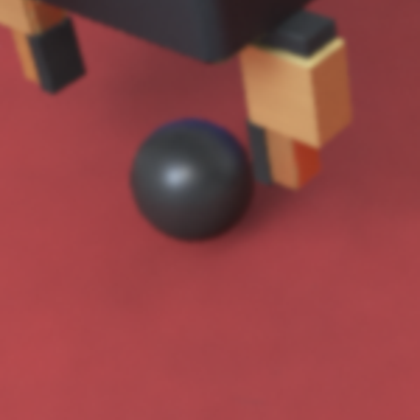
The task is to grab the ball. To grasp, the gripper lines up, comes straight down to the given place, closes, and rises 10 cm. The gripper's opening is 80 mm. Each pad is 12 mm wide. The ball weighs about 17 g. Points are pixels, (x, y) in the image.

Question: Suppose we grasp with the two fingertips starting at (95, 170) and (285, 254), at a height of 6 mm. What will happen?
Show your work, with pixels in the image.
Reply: Way in: clear.
The fingers overlap it by 32 mm from their tips.
Width at the pads: 36 mm
Once gripped, the pads press on it head-on.
Weight: about 17 g
Center of mass: (192, 180), 1 mm horizontally from the middle of where it's gripped
The pads can hold that.
Answer: It's held firmly, and lifts cleanly.
